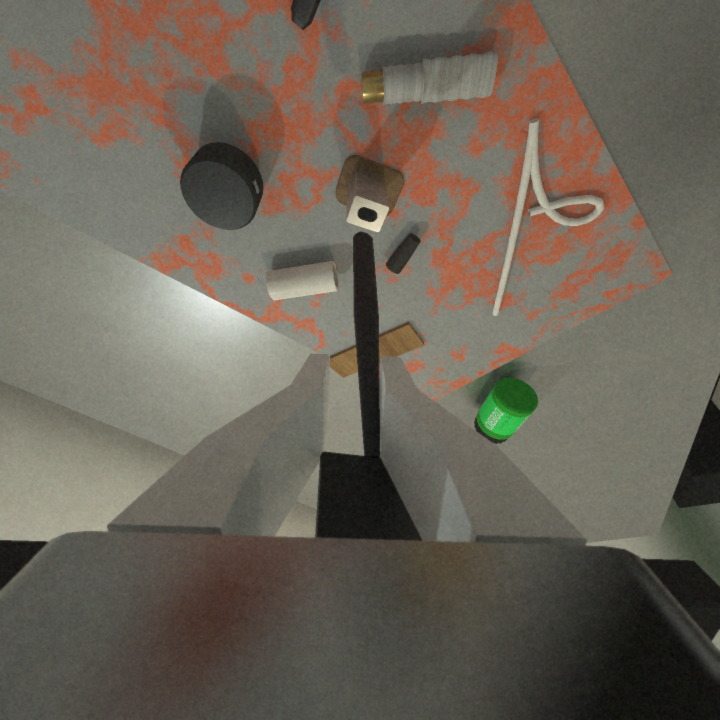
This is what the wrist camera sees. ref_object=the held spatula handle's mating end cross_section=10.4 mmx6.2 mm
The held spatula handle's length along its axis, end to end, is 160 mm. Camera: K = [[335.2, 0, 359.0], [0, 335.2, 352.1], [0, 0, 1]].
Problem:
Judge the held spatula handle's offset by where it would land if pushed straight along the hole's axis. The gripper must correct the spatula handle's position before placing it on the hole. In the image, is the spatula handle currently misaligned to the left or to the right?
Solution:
To the left
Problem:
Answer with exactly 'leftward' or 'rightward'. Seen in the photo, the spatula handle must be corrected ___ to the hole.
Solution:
rightward
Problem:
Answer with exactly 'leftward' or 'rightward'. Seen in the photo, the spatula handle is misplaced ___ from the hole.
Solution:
leftward
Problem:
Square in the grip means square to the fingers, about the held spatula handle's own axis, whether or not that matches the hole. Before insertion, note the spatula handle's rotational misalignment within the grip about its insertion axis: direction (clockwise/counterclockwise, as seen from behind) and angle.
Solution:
Clockwise, 15°
